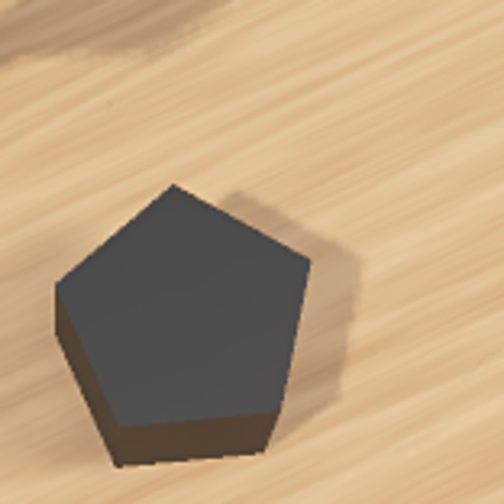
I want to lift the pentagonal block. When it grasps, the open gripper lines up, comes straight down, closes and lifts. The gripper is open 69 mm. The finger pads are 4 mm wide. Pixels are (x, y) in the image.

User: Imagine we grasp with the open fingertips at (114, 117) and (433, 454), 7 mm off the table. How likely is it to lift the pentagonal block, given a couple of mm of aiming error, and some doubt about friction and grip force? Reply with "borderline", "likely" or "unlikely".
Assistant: borderline
